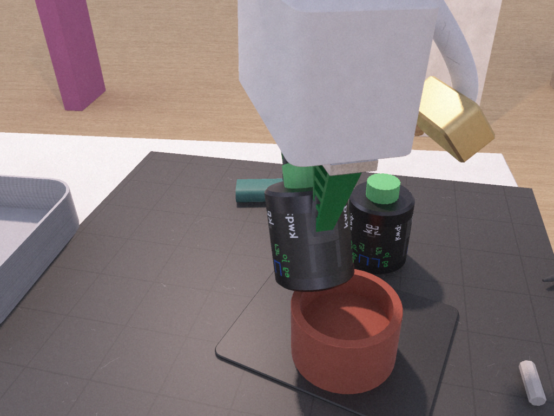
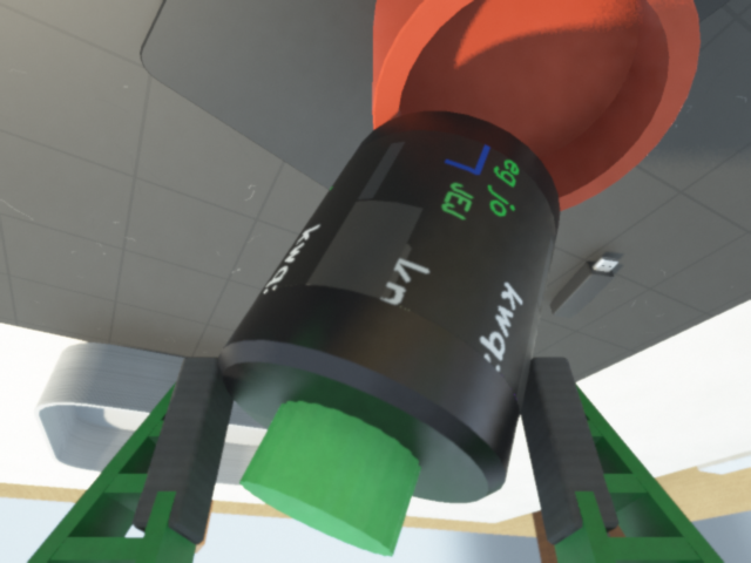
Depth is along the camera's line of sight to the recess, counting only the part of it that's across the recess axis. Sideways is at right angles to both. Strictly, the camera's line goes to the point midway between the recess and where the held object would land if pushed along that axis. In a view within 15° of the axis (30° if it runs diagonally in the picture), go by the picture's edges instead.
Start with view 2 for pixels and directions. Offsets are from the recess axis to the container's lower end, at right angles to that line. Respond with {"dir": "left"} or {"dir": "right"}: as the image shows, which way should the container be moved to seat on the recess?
{"dir": "right"}
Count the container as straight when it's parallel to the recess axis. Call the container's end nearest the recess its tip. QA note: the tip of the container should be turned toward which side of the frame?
Left
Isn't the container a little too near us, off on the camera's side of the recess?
No
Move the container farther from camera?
No
